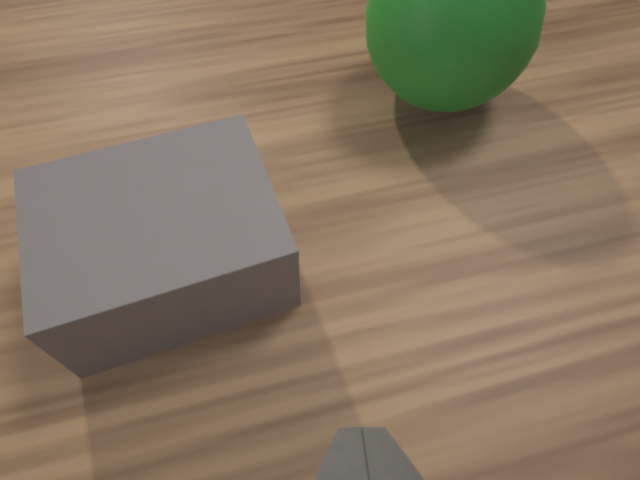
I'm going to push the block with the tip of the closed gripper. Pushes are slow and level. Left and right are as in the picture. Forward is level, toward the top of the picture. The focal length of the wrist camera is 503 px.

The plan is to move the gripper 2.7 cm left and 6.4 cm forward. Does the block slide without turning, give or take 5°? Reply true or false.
false

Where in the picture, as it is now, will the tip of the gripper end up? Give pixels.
[249, 186]

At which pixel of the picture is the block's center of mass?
[164, 241]
